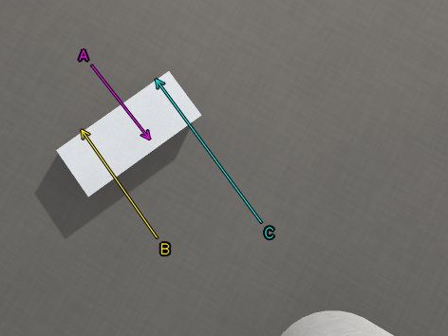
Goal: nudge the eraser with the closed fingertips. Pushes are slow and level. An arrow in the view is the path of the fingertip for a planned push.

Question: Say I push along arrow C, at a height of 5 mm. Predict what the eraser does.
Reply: It slides, and turns counterclockwise by about 40° (seen from above).
